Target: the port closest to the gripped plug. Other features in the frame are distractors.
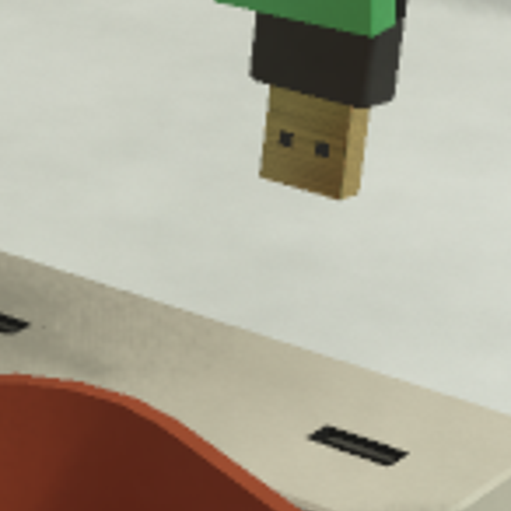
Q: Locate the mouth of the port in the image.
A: (357, 445)
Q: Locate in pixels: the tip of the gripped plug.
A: (308, 186)
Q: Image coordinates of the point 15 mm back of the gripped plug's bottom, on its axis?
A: (323, 66)
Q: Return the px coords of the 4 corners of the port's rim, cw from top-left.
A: (304, 438), (326, 424), (410, 453), (388, 467)
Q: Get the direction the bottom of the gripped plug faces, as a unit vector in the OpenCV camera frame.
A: [-0.10, 0.95, 0.30]
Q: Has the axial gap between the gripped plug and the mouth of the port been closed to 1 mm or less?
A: No
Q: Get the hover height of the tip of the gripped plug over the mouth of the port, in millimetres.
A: 34.3 mm
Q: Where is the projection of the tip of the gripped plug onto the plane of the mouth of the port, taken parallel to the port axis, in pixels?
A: (294, 440)
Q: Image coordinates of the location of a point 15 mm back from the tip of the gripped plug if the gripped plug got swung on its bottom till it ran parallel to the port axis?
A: (315, 68)
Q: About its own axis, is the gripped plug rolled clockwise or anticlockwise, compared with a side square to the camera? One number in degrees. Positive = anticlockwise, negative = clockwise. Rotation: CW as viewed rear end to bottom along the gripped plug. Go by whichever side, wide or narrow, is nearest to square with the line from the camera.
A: -31.8
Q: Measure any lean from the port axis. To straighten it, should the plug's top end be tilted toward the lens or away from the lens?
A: Toward the lens, 4.8 degrees.
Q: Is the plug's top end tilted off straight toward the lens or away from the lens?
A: Away from the lens, 4.8 degrees.
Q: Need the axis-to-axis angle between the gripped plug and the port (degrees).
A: 6.1 degrees
